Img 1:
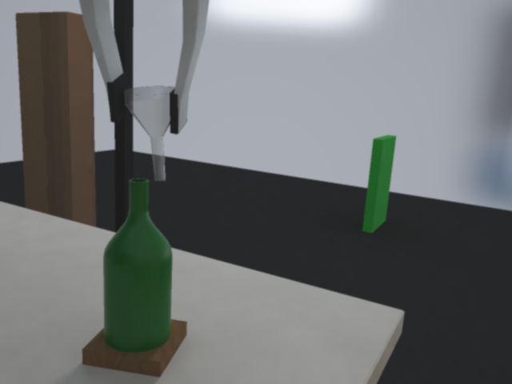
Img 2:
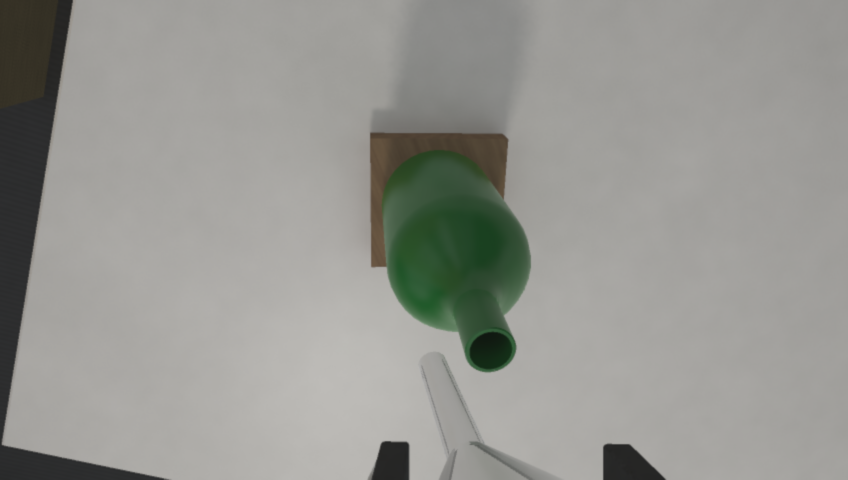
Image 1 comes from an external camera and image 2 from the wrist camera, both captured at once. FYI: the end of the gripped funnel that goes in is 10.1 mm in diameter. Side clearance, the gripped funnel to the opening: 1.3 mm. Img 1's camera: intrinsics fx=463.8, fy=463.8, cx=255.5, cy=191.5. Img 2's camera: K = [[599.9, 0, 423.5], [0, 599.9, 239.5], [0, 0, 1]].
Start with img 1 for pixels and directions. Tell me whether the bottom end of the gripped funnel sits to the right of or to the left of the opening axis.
Right
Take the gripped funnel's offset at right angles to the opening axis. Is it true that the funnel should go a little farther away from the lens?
Yes
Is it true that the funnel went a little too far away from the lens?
No
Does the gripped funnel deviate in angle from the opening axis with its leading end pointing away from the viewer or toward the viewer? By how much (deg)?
10° toward
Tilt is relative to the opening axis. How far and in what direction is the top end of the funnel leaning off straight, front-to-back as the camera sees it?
10° away from the camera
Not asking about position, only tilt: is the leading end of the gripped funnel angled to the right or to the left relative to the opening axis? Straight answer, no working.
Right
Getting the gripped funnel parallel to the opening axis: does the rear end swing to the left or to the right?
Right
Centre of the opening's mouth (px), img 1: [138, 180]
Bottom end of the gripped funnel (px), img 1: [160, 180]
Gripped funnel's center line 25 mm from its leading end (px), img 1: [157, 149]
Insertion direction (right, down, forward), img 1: [-0.06, 0.97, 0.22]
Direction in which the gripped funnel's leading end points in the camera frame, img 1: [0.07, 0.99, 0.08]
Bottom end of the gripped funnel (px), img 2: [431, 362]
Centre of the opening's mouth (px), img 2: [490, 350]
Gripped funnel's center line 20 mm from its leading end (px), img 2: [450, 412]
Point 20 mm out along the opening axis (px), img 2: [505, 391]
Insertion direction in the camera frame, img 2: [-0.09, -0.36, 0.93]
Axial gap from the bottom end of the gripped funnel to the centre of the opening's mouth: 1 mm
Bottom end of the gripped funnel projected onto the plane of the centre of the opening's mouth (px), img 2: [431, 361]
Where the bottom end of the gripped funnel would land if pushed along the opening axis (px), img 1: [160, 181]
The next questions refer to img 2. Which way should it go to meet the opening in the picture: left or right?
Right
